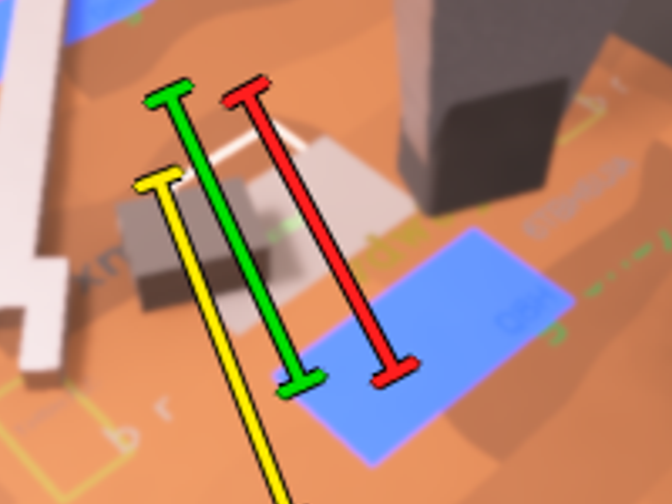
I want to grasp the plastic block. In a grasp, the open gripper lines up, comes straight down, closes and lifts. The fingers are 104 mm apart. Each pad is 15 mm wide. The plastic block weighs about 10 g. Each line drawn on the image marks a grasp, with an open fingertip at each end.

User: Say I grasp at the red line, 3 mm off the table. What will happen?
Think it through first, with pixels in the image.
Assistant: Open fingertips: (245, 92) and (395, 372)
Way in: clear.
Between the pads: nothing. They close 8 mm to the side of it.
Answer: The fingers miss it, and close on air.
